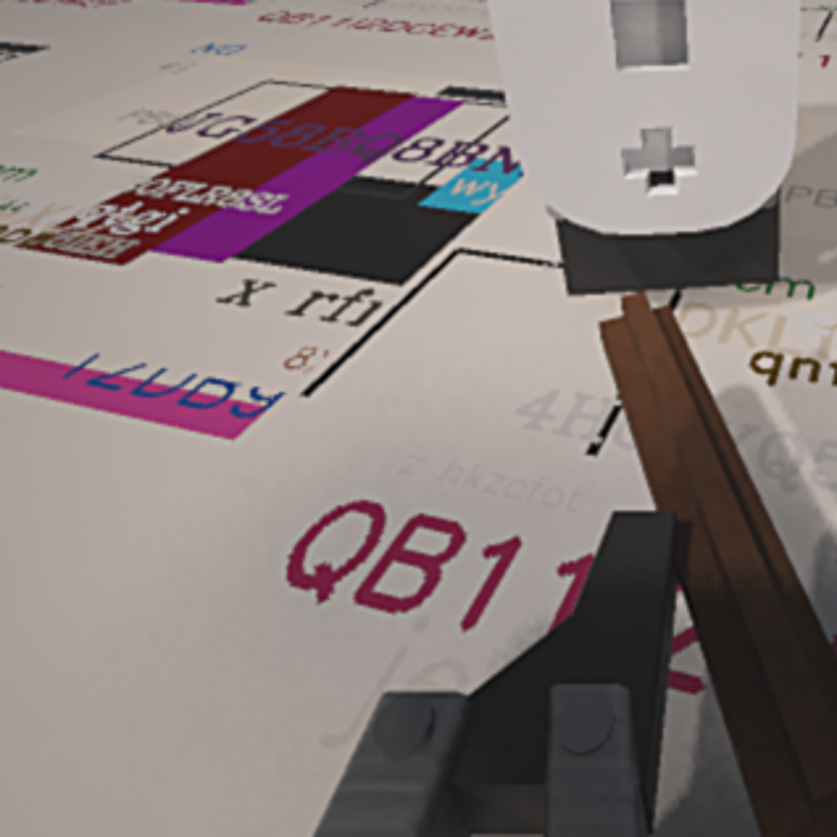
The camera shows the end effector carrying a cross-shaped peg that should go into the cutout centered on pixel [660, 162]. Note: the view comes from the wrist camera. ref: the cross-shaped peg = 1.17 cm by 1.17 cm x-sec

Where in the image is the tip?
x=635, y=322

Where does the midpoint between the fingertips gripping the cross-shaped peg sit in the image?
x=758, y=538

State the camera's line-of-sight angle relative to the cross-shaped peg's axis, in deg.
40°

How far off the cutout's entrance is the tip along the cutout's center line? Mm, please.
28.6 mm

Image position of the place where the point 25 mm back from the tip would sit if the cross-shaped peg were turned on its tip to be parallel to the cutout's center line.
x=628, y=443

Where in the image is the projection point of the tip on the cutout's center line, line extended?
x=658, y=247

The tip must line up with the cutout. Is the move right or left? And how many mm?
Right, 3.1 mm

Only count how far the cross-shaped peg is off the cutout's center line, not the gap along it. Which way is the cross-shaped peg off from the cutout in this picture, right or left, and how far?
Left, 3.1 mm

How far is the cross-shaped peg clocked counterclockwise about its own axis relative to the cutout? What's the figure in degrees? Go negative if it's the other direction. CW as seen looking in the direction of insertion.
0

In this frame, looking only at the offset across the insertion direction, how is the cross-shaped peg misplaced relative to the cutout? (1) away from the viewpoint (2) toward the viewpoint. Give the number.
1

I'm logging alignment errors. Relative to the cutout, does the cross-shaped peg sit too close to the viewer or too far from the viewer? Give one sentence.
It sits too far from the viewer.
